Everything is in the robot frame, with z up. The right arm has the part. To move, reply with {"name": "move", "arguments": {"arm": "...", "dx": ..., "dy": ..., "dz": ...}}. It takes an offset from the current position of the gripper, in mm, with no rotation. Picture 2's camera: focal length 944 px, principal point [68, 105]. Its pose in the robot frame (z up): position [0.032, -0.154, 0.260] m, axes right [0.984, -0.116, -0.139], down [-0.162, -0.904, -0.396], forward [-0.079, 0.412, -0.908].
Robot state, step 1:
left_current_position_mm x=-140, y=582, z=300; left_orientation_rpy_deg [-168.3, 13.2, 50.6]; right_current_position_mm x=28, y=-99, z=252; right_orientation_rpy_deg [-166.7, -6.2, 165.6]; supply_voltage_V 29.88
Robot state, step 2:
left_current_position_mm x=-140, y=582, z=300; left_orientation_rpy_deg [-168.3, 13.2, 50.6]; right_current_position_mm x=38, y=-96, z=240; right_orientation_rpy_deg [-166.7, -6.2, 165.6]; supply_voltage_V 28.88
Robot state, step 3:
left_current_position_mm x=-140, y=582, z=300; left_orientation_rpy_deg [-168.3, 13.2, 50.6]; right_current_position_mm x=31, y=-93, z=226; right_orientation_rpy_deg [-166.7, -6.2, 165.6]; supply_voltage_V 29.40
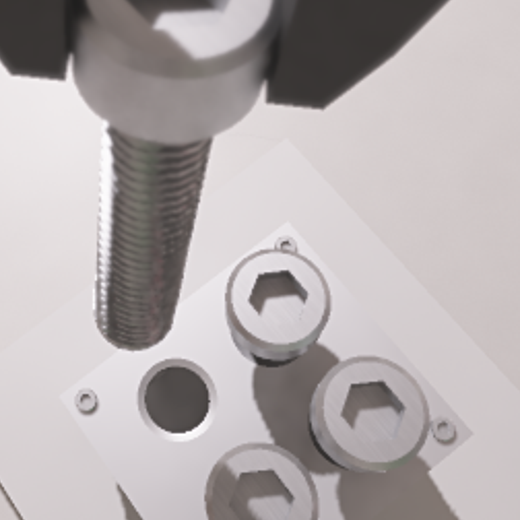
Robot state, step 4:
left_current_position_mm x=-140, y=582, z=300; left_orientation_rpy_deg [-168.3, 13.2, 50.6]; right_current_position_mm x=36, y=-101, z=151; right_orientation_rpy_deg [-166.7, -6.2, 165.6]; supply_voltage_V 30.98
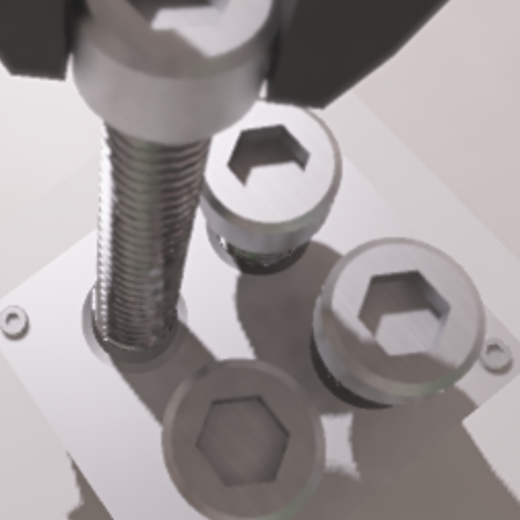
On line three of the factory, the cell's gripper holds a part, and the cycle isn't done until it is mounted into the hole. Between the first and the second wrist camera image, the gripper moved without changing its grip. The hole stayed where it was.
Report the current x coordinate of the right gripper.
36

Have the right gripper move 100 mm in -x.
{"name": "move", "arguments": {"arm": "right", "dx": -100, "dy": 0, "dz": 0}}

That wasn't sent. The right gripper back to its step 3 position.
{"name": "move", "arguments": {"arm": "right", "dx": -5, "dy": 8, "dz": 75}}

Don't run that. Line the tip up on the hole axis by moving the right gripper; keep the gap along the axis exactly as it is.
{"name": "move", "arguments": {"arm": "right", "dx": 0, "dy": 0, "dz": 0}}
